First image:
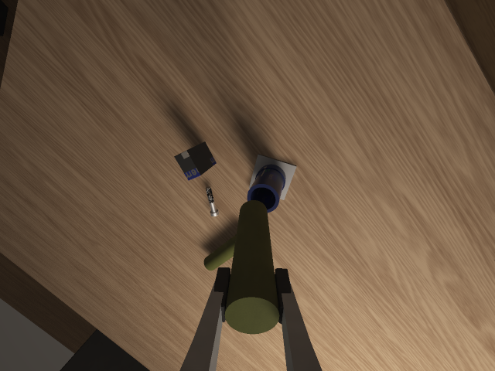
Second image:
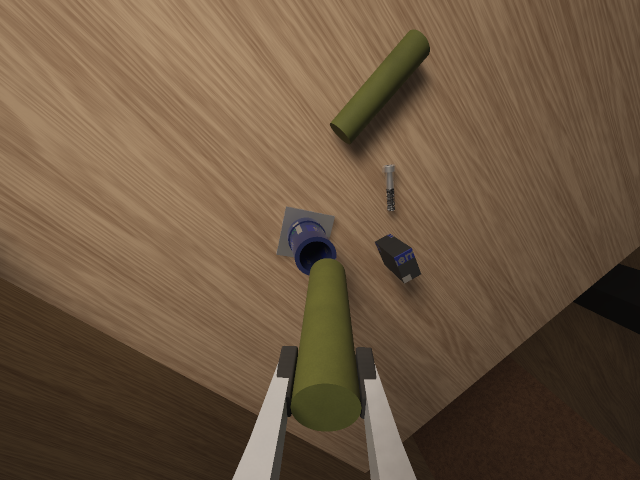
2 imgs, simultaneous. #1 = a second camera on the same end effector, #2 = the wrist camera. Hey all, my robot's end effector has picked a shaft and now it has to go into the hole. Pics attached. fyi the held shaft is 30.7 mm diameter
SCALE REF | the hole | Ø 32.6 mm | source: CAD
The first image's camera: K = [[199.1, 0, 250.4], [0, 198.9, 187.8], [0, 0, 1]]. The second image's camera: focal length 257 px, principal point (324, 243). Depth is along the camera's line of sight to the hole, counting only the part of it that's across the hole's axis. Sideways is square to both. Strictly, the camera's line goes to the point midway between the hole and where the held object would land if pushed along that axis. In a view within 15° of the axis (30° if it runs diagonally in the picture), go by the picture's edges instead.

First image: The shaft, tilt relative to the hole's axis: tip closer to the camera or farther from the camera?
Farther
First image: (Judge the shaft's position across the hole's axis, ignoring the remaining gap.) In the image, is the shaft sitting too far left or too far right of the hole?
Left
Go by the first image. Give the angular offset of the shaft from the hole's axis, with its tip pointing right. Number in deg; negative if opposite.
-11
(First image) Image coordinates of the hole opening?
(262, 198)
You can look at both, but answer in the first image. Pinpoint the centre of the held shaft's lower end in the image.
(253, 212)
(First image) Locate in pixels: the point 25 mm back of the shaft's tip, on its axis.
(253, 225)
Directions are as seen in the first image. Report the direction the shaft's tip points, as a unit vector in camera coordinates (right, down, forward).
[0.02, -0.38, 0.92]
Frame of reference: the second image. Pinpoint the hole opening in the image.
(316, 256)
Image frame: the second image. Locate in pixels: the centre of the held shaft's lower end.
(327, 274)
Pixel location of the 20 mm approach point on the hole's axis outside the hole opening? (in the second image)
(319, 265)
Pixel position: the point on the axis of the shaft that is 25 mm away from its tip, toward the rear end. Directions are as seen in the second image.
(327, 290)
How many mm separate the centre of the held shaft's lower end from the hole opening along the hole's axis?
36.5 mm
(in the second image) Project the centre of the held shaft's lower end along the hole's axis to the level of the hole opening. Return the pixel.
(319, 258)
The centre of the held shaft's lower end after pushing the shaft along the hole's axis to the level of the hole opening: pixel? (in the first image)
(260, 197)
